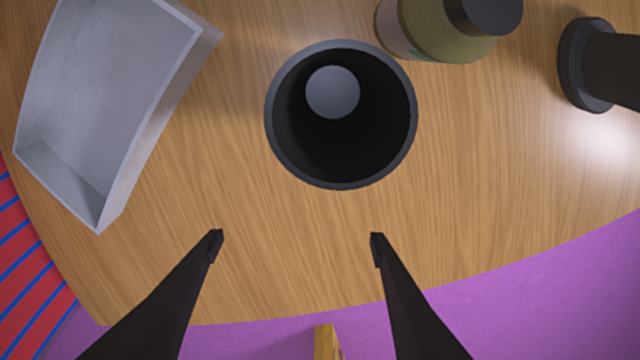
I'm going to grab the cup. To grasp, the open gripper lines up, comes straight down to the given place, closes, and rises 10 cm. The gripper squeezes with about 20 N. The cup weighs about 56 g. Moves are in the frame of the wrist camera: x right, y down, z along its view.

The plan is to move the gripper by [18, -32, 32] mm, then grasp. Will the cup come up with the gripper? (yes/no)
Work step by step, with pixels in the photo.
Open fingertips: [272, 166] and [392, 167]
Their height above the table: 66 mm
Way in: clear.
The fingers overlap it by 34 mm from their tips.
They only catch its edge, so the first finger pushes it aside.
Answer: no

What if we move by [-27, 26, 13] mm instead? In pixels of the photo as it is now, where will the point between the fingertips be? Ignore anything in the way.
[244, 280]

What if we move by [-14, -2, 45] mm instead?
[278, 219]

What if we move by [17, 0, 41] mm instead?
[331, 223]

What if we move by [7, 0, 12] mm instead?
[312, 232]

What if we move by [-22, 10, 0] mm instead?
[247, 256]

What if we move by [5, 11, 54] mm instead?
[311, 237]

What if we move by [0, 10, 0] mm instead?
[295, 258]

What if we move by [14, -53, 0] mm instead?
[326, 117]
